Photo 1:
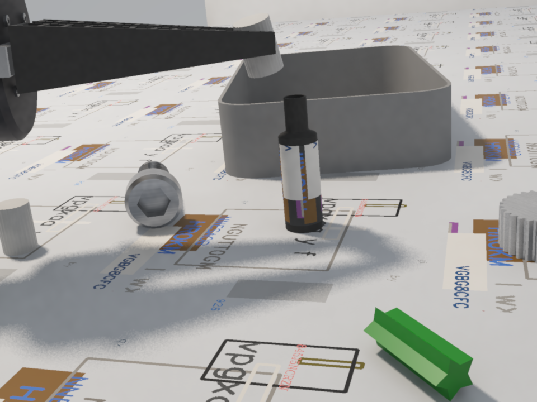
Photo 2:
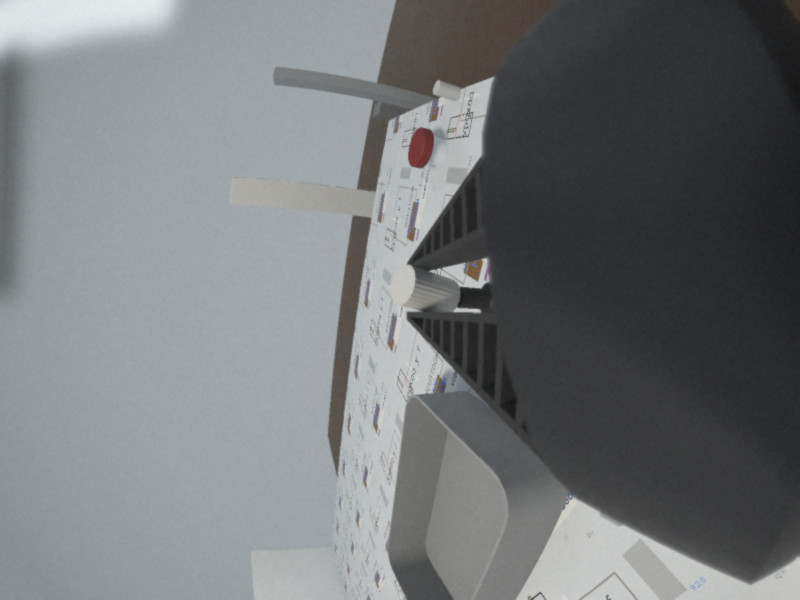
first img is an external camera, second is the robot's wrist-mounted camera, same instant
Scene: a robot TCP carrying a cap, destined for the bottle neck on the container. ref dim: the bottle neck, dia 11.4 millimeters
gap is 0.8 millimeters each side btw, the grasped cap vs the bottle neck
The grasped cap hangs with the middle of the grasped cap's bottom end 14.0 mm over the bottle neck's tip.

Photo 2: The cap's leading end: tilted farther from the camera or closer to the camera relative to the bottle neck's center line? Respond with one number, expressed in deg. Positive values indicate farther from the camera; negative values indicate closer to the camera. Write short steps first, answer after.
If it were straight, the cap would be seen about 61° from end-on
It's seen about 50° from end-on
Its back end leans 61 - 50 = 11° closer to the camera, so its leading end points farther from the camera
Final answer: 11
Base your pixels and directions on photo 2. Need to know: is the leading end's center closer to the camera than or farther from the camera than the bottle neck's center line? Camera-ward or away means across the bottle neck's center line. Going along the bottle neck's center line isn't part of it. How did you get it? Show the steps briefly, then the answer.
Photo 2: leading end at (446, 297), bottle neck at (458, 297)
Photo 1: leading end at (265, 70), bottle neck at (294, 96)
Let g be the gap along the axis, d the offset away from photo 2's camera, and s the offset downward in photo 2
s ≈ 0.5 mm
In photo 2 it looks 5.4 mm out along the axis: 0.86 g + 0.51 d = 5.4
In photo 1 it looks -13.0 mm across the axis (right is positive): 1.0 d - 0.08 s = -13.0
Solving: g = 14.0 mm, d = -13.0 mm
Final answer: Closer
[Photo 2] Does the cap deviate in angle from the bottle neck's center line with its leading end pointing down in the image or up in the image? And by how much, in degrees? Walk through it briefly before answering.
Leading end at (446, 297)
20 mm back along its center line: (412, 287)
If it were straight, that would be at (407, 294)
The difference has a component of 7.5 px up in the image
At about 2.29 px/mm, that's 7.5 / 2.29 = 3.3 mm
Its back end leans asin(3.3 / 20) = 9° that way, so its leading end points down in the image
Final answer: Down, 9 degrees
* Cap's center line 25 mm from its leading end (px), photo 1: (250, 21)
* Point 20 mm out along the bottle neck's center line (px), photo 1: (291, 55)
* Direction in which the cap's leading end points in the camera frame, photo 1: [0.28, 0.83, 0.48]
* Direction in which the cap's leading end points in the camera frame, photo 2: [0.81, 0.20, 0.54]
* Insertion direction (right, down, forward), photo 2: [0.93, 0.05, 0.36]
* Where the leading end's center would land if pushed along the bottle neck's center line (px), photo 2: (472, 299)
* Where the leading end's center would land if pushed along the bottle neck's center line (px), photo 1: (268, 98)
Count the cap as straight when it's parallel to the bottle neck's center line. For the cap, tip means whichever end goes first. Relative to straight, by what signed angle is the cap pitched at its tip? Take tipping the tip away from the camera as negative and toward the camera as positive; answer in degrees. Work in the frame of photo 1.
-10°
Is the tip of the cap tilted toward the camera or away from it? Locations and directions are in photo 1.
away
